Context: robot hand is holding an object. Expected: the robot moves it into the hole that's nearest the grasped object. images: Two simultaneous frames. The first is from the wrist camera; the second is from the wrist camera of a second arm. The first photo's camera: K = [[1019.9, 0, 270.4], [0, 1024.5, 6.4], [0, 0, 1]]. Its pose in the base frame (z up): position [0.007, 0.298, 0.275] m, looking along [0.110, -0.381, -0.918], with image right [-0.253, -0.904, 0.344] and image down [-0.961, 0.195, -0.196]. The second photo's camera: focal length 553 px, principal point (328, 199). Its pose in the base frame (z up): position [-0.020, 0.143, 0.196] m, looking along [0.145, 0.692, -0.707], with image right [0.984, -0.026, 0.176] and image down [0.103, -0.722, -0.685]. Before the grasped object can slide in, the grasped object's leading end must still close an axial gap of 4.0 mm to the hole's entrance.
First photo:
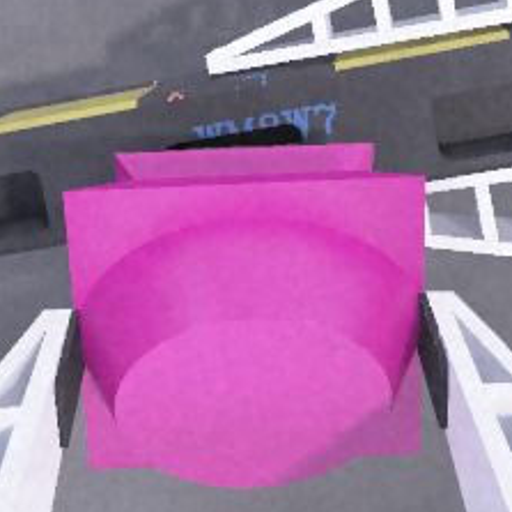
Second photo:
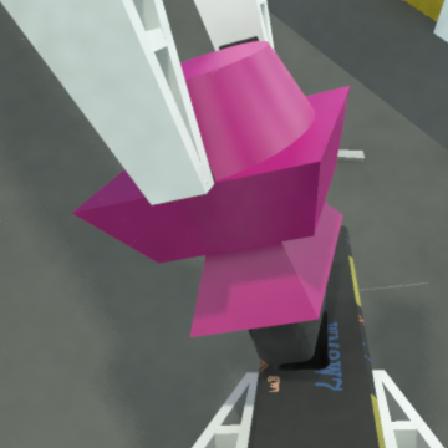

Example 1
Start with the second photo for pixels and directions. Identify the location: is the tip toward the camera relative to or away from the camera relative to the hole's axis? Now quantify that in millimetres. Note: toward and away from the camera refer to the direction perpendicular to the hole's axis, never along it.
toward, 2.3 mm
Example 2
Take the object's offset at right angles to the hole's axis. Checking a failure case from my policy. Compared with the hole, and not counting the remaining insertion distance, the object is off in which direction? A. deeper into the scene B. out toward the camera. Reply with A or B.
B
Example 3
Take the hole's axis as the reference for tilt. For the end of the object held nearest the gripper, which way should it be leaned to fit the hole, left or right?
right
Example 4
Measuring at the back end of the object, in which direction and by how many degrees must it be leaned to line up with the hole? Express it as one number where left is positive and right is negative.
-15°
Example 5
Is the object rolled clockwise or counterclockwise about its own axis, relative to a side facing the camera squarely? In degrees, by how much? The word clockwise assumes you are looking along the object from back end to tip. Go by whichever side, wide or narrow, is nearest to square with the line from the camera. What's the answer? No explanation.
clockwise, 22 degrees
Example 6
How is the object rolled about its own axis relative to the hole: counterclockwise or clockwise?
clockwise
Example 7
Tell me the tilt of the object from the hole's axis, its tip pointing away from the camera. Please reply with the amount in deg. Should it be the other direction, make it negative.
5
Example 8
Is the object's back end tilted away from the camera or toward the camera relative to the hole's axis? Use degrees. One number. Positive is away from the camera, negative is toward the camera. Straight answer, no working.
-5
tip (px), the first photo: (245, 173)
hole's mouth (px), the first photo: (235, 166)
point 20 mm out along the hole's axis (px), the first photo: (223, 187)
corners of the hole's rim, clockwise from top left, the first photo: (161, 146), (298, 121), (311, 186), (174, 210)
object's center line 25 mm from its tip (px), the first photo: (247, 231)
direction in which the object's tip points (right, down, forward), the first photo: [-0.04, -0.30, 0.95]
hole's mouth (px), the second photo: (302, 336)
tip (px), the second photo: (297, 328)
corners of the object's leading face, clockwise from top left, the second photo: (285, 302), (326, 296), (312, 360), (264, 366)
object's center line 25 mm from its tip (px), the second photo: (271, 253)
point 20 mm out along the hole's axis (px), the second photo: (301, 273)
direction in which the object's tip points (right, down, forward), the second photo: [0.26, 0.89, 0.38]
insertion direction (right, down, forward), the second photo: [0.00, 0.95, 0.30]
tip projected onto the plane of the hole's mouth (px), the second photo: (298, 341)
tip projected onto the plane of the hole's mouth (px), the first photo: (247, 169)
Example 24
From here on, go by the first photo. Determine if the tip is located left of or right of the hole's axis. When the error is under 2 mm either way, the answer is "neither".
right
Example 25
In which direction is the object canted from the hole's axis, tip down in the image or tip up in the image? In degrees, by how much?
up, 14 degrees
